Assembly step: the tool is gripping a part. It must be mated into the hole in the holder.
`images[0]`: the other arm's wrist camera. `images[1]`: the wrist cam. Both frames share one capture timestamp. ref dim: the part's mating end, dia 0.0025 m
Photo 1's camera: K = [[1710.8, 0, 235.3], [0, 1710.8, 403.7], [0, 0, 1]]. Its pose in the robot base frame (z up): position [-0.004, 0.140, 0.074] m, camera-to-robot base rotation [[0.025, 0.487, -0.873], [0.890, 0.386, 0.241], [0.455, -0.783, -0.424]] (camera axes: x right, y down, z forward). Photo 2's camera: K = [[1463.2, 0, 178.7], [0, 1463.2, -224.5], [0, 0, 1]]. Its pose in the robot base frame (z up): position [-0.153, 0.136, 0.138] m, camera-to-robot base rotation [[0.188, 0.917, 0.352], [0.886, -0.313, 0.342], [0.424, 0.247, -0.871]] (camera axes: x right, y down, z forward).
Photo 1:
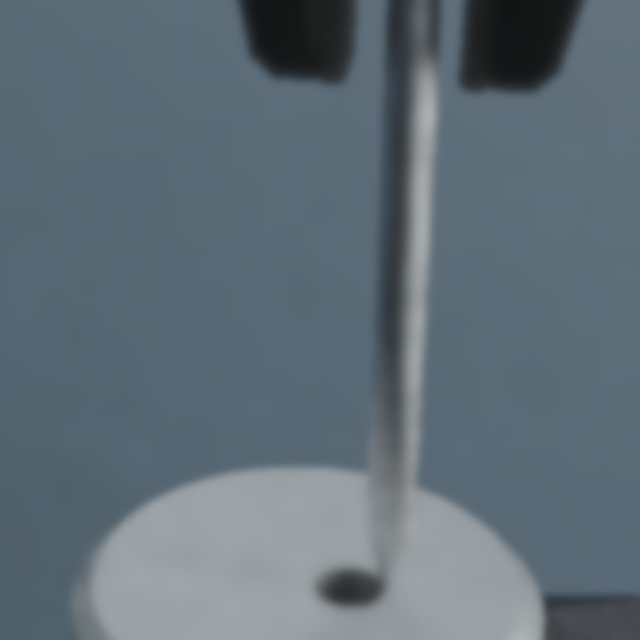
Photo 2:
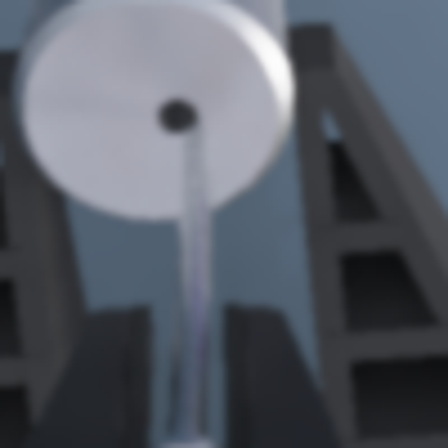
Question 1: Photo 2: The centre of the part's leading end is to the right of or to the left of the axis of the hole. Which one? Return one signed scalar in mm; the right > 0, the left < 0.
2.0

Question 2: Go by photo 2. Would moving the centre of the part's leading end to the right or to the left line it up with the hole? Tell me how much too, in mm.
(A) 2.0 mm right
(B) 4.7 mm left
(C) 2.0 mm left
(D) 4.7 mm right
C

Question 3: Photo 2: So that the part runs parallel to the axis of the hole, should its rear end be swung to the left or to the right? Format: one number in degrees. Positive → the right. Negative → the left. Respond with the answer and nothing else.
1.2

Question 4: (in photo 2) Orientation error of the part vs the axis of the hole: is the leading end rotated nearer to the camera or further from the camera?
Further
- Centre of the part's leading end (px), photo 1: (387, 589)
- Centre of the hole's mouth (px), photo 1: (349, 587)
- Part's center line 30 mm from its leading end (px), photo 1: (413, 23)
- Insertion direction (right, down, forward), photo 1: [-0.01, 0.87, 0.49]
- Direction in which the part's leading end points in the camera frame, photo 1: [0.00, 0.90, 0.43]
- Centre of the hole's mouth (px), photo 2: (177, 116)
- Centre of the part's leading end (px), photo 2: (199, 119)
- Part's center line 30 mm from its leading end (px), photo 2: (190, 342)
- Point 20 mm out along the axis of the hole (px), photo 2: (173, 266)
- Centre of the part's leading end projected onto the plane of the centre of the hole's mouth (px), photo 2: (199, 117)
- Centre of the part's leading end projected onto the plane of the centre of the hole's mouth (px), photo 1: (387, 592)

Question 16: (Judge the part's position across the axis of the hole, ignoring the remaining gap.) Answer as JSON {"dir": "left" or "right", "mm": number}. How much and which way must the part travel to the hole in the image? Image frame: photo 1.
{"dir": "left", "mm": 2.0}

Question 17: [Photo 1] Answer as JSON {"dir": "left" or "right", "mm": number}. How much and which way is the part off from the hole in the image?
{"dir": "right", "mm": 2.0}

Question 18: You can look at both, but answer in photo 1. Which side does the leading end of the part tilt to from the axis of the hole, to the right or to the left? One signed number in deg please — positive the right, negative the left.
0.9
